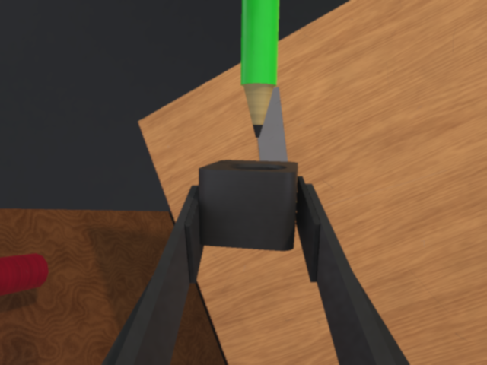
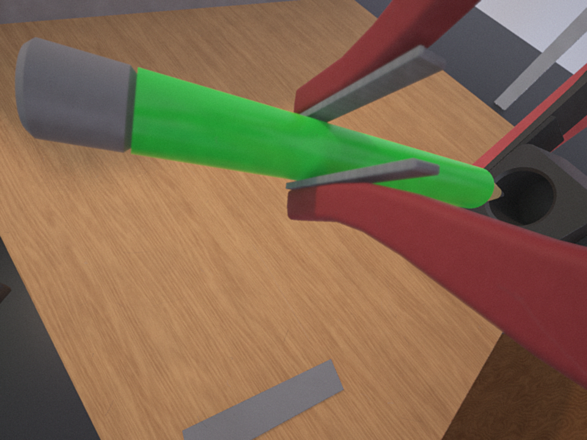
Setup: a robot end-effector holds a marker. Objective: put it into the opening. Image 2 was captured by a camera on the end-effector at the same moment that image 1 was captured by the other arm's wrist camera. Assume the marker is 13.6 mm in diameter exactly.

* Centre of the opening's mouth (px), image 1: [256, 166]
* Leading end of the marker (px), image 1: [257, 137]
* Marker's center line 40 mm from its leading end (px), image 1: [259, 28]
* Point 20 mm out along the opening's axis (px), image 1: [257, 114]
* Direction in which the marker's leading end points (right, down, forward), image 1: [-0.02, 0.99, 0.14]
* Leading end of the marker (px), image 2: [502, 194]
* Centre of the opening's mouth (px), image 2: [517, 198]
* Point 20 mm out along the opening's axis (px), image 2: [489, 191]
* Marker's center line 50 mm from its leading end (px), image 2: [410, 174]
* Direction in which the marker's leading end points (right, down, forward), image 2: [0.86, 0.07, 0.50]
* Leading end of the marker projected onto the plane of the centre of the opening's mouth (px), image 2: [517, 198]
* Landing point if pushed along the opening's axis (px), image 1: [256, 166]
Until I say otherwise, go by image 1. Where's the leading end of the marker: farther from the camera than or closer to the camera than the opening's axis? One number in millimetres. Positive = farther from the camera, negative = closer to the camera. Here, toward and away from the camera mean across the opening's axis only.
0.0
